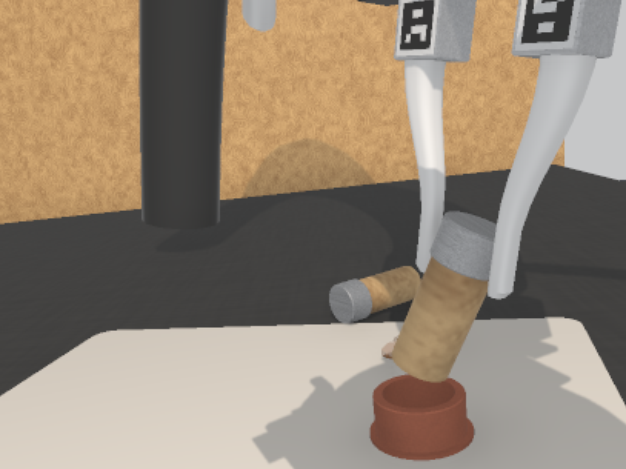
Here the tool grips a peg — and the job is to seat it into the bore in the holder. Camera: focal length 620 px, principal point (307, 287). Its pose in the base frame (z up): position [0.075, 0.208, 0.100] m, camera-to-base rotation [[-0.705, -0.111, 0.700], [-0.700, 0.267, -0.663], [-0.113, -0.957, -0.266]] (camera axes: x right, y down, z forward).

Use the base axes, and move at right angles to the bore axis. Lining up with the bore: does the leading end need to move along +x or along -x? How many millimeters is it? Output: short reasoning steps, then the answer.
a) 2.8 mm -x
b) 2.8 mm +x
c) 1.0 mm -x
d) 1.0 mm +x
Move right ≈ -1.0 mm, along [-0.80, -0.60, 0.00]
Move farther from the camera ≈ 3.4 mm, along [0.60, -0.80, 0.00]
x: -1.0 × -0.8 + 3.4 × 0.6 = 2.8 mm
Answer: b
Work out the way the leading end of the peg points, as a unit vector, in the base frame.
[0.39, 0.17, -0.91]
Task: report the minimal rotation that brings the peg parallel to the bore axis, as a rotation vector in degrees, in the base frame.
[-10, 23, 0]
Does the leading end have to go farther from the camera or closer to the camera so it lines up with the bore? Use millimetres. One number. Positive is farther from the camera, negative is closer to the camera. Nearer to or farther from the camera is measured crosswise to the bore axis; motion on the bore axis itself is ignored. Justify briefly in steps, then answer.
Leading end at (419, 364), bore at (418, 391)
Gap along the axis ≈ 10.7 mm
Pushed straight in, it lands at (421, 396)
Its miss has a component of 4.9 px closer to the camera
Scale that way ≈ 1.45 px/mm
Offset = 4.9 / 1.45 = 3.4 mm
Answer: 3.4
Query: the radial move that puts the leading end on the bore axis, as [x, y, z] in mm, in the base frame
[2.8, -2.1, 0.0]
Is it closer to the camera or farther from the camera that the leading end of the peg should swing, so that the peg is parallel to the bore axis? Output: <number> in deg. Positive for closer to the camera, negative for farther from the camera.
6
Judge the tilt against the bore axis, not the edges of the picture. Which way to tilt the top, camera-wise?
Away from the camera.
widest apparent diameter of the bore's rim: 73 px
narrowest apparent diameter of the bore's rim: 32 px
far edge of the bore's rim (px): (417, 376)
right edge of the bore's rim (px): (454, 390)
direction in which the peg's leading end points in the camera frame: [-0.29, 0.87, 0.40]
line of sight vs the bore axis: 64 degrees
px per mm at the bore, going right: 3.3
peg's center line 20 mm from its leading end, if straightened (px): (415, 300)
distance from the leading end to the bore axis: 3.5 mm
